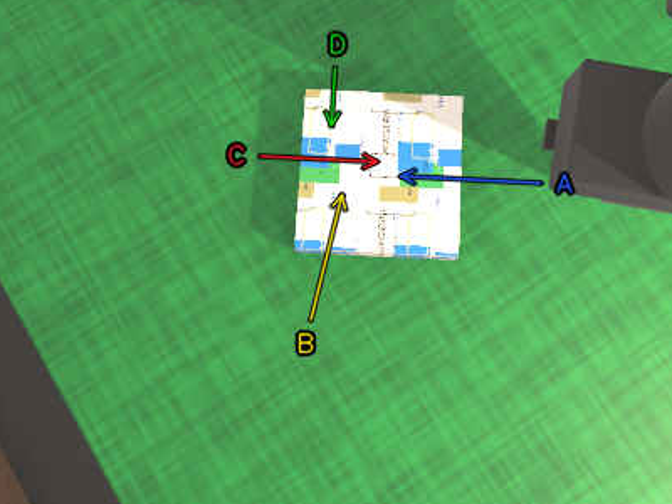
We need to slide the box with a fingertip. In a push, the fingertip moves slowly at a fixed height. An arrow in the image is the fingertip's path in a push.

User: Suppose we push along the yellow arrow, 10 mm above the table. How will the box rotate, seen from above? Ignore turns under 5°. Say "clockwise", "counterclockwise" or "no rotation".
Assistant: clockwise
